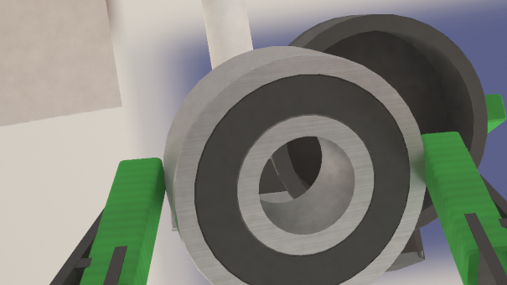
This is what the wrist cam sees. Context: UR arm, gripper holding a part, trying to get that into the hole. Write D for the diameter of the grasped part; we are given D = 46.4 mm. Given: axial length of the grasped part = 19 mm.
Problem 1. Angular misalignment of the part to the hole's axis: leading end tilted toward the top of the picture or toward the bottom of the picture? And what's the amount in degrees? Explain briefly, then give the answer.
Leading end at (280, 160)
10 mm back along its center line: (294, 172)
If it were straight, that would be at (286, 171)
The difference has a component of 2.0 px toward the bottom of the picture
At about 5.27 px/mm, that's 2.0 / 5.27 = 0.4 mm
Its back end leans asin(0.4 / 10) = 2° that way, so its leading end points toward the top of the picture
=> 2° up

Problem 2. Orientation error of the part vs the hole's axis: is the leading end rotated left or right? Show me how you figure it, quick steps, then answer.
Leading end at (280, 160)
10 mm back along its center line: (294, 172)
If it were straight, that would be at (286, 171)
The difference has a component of 7.5 px right
At about 5.3 px/mm, that's 7.5 / 5.3 = 1.4 mm
Its back end leans asin(1.4 / 10) = 8° that way, so its leading end points left
=> Left

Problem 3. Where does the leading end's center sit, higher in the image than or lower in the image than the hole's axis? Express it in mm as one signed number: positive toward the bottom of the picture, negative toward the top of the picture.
+2.3

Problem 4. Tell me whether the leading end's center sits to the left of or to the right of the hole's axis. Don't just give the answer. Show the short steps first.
Leading end at (280, 160), hole at (382, 127)
Gap along the axis ≈ 23.5 mm
Pushed straight in, it lands at (269, 140)
Its miss has a component of 112.4 px left
Scale that way ≈ 4.1 px/mm
Offset = 112.4 / 4.1 = 27.4 mm
=> Left

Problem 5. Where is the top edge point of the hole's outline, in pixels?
(382, 30)

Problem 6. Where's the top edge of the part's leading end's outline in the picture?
(281, 46)

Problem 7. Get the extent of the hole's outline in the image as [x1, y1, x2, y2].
[285, 30, 473, 222]

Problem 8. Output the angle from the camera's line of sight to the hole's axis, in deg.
18

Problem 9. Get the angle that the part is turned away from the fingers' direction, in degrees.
24

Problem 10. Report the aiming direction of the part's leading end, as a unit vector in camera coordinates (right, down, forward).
[-0.31, -0.09, 0.95]

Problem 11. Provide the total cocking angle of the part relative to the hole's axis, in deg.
8
